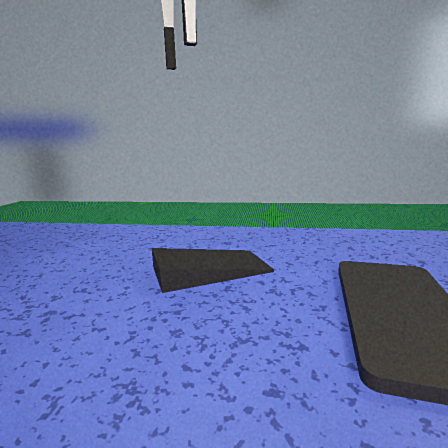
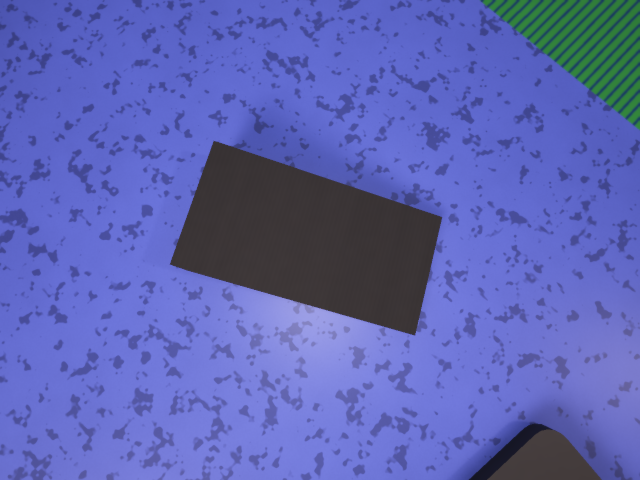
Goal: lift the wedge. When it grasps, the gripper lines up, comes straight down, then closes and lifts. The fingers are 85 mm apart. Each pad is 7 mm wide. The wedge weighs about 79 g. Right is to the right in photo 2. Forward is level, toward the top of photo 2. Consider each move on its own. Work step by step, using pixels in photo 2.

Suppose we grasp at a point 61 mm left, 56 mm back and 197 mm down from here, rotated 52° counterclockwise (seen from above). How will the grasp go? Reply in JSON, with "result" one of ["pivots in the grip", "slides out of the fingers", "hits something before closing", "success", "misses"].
Open fingertips: (136, 193) and (235, 342)
Their height above the table: 11 mm
Way in: clear.
The fingers overlap it by 12 mm from their tips.
They meet a corner or a slope.
That's too steep for friction to hold.
Answer: {"result": "slides out of the fingers"}

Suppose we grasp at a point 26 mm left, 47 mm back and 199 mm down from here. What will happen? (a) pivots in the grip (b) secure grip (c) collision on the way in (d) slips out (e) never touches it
Open fingertips: (231, 335) and (286, 164)
Their height above the table: 9 mm
Way in: clear.
The fingers overlap it by 9 mm from their tips.
Width at the pads: 59 mm
Once gripped, the pads press on it head-on.
Weight: about 79 g
Center of mass: (286, 232), 10 mm horizontally from the middle of where it's gripped
The pads can hold that.
Answer: b

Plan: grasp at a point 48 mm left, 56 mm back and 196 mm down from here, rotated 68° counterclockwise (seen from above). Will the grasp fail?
Open fingertips: (143, 207) and (282, 322)
Their height above the table: 12 mm
Way in: clear.
The fingers overlap it by 11 mm from their tips.
They meet a corner or a slope.
That's too steep for friction to hold.
Answer: Yes.
